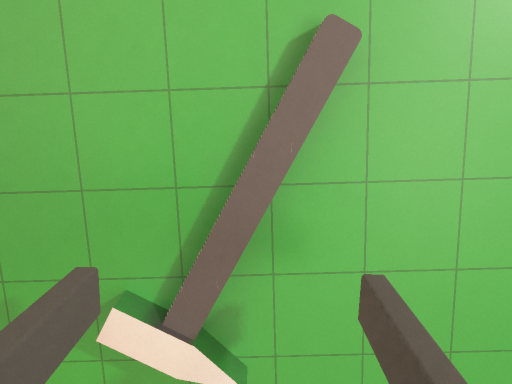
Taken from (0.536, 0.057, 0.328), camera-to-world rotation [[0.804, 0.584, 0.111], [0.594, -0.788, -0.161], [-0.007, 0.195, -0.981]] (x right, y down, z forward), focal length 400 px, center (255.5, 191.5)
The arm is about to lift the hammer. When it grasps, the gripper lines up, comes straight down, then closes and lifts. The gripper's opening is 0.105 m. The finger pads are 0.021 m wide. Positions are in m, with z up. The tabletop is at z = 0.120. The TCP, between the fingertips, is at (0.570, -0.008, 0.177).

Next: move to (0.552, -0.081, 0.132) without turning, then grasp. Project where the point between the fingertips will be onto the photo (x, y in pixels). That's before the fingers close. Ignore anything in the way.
(130, 338)

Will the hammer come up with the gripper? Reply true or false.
true
